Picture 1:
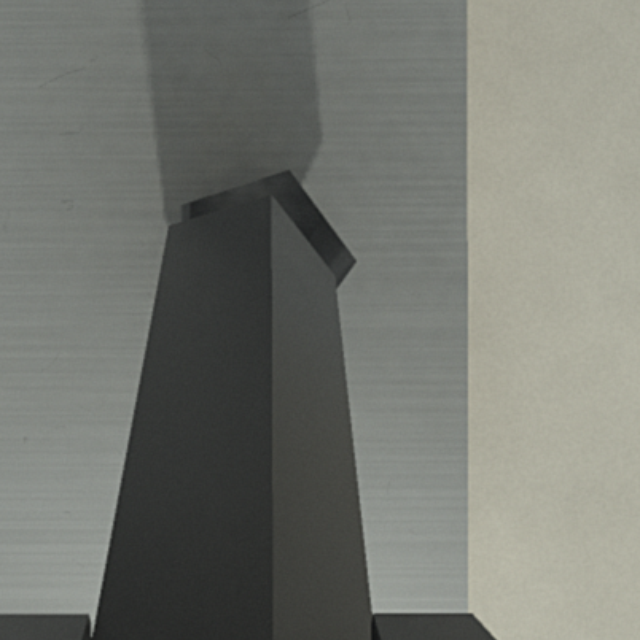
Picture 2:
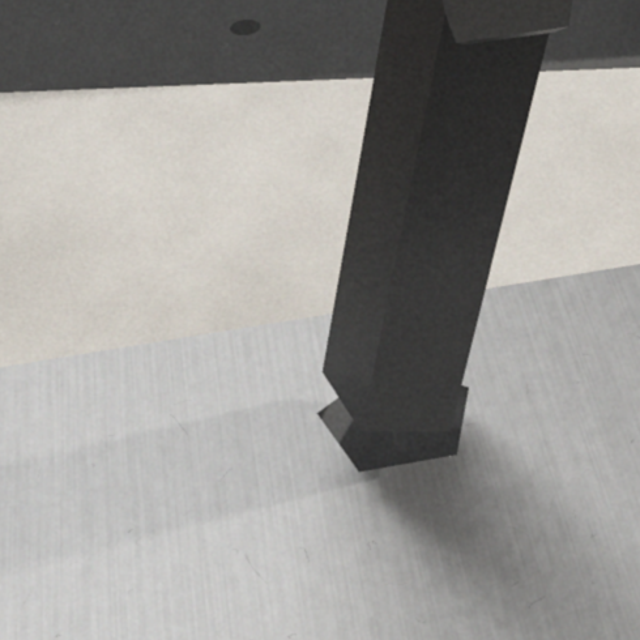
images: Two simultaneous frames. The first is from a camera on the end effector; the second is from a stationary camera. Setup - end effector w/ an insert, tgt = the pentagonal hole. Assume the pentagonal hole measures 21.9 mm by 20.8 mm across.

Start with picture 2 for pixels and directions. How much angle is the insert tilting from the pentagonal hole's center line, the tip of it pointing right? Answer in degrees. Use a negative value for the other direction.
-13

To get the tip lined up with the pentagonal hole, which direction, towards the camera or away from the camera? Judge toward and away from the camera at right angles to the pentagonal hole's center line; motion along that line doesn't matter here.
Away

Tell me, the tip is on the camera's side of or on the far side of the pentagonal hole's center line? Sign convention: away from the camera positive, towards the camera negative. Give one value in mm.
-2
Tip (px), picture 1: (243, 275)
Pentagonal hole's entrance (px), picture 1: (259, 261)
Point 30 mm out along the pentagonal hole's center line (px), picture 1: (267, 324)
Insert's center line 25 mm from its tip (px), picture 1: (238, 390)
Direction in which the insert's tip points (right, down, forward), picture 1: [0.05, -0.26, 0.96]
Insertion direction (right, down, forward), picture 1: [0.01, -0.03, 1.00]
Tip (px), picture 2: (396, 388)
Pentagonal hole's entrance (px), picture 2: (397, 417)
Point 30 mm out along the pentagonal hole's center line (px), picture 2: (378, 249)
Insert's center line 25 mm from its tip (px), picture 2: (426, 246)
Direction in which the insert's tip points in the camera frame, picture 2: [-0.21, 0.75, 0.63]
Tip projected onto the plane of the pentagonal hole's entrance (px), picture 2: (400, 426)
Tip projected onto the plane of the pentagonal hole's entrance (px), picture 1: (242, 262)

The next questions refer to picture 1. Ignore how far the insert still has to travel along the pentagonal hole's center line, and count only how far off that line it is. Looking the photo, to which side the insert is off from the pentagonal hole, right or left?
Left

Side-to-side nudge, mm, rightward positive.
2 mm
